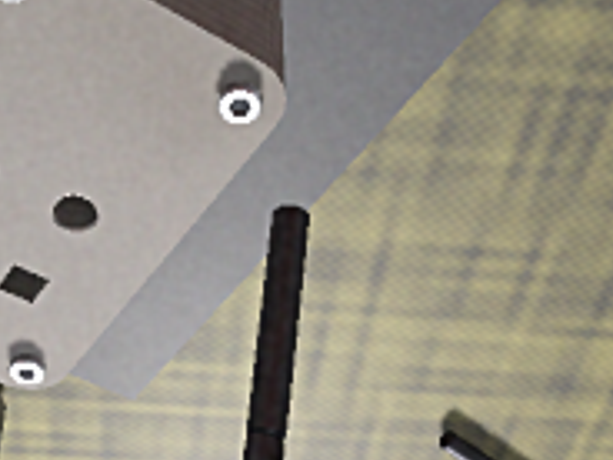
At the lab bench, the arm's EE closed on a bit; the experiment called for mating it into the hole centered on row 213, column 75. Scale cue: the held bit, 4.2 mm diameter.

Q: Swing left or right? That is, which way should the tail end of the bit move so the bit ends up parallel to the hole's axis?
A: right
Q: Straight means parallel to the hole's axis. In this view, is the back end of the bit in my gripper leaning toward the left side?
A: Yes
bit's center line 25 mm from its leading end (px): (267, 425)
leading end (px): (291, 211)
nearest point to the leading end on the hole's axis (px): (65, 281)
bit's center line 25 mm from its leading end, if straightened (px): (299, 383)
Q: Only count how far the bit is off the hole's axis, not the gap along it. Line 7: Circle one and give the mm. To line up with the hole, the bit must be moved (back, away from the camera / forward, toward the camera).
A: Back, away from the camera, 12.7 mm
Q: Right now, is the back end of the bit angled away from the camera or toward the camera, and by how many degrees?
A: Away from the camera, 20.4 degrees
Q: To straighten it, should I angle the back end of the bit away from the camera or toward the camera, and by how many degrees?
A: Toward the camera, 20.4 degrees
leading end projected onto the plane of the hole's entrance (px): (288, 144)
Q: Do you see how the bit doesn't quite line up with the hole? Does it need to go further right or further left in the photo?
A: It needs to go further left.
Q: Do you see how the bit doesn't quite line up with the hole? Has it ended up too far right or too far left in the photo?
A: It's ended up too far right.
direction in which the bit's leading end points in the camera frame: [0.11, -0.91, 0.40]
